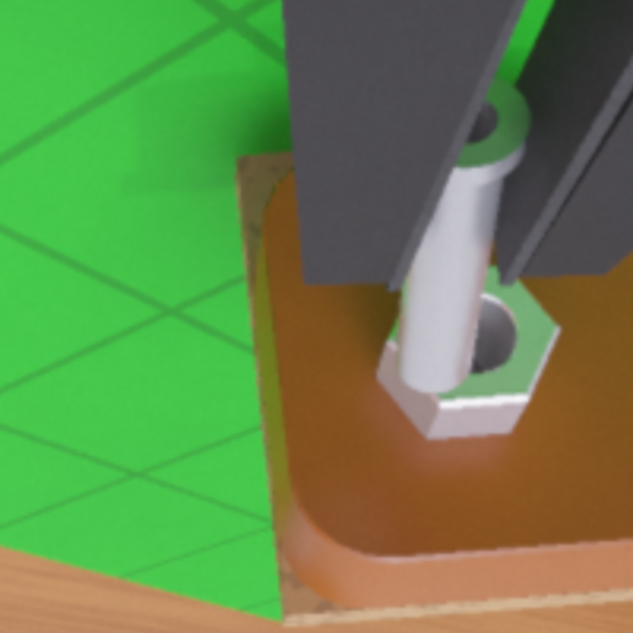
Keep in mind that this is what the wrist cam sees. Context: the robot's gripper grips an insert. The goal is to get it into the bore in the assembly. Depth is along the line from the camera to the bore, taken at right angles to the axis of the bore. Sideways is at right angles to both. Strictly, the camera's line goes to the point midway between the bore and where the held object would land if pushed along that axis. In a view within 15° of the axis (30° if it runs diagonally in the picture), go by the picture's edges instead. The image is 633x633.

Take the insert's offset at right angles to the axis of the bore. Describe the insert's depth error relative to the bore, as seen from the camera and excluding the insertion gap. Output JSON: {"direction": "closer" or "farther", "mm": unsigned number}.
{"direction": "closer", "mm": 9.9}
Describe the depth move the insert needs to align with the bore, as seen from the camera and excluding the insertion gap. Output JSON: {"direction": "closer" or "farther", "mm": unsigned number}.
{"direction": "farther", "mm": 9.9}
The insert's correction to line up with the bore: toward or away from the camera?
Away
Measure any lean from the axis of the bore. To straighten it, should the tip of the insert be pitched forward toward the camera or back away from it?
The tip should be pitched back away from the camera.
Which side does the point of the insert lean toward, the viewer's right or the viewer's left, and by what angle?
The viewer's right, 8°
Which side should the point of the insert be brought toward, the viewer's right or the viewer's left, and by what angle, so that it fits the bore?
The viewer's left, 8°
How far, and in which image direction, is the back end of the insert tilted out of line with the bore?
8° to the left
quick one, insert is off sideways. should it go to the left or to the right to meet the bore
to the right
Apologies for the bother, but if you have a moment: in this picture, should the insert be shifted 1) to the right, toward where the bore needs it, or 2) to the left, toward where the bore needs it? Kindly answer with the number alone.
1
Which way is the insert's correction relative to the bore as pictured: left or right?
Right
